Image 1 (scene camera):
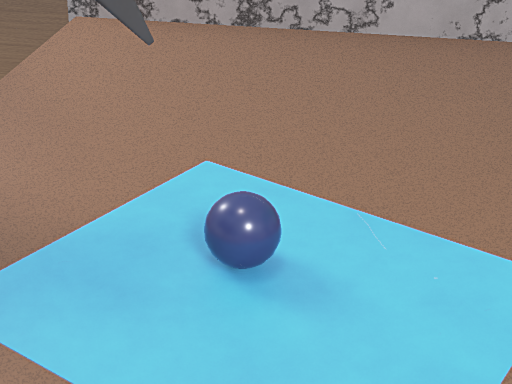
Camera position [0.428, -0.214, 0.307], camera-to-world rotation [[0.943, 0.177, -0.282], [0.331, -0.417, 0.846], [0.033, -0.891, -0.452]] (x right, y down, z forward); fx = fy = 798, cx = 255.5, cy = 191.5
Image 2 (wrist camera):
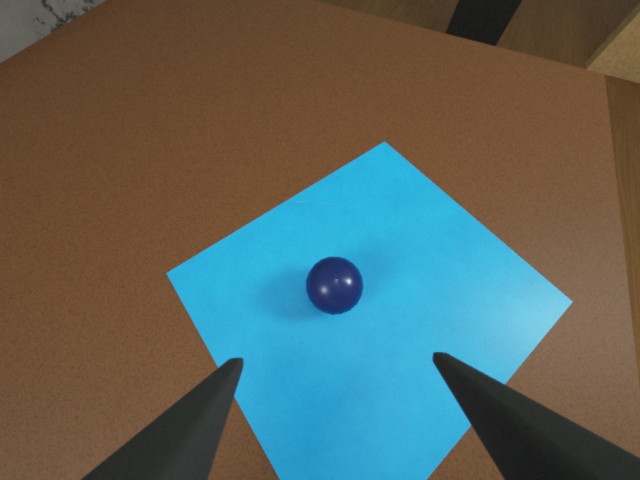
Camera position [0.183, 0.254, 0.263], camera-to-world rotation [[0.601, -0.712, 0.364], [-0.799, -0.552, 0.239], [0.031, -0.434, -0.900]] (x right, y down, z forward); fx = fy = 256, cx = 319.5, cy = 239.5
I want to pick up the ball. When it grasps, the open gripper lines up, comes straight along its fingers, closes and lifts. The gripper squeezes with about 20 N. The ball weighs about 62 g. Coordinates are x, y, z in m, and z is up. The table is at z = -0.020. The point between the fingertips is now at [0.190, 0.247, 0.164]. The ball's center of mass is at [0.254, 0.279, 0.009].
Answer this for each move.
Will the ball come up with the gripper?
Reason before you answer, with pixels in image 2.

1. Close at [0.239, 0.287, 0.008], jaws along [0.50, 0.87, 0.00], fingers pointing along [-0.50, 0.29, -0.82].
Open fingertips: [306, 263] and [333, 323]
Their height above the table: 0.028 m
Way in: clear.
The fingers overlap it by 0.037 m from their tips.
Width at the pads: 0.053 m
Once gripped, the pads press on it about 25° from head-on.
Weight: about 62 g
Center of mass: [334, 285]
The pads can hold that.
Answer: Yes.
